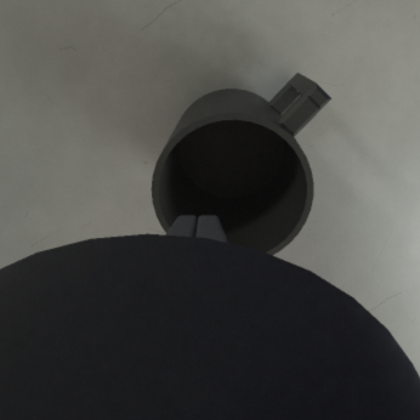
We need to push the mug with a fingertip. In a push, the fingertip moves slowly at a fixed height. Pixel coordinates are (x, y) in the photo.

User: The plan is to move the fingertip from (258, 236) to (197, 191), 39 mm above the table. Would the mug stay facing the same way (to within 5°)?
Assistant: No
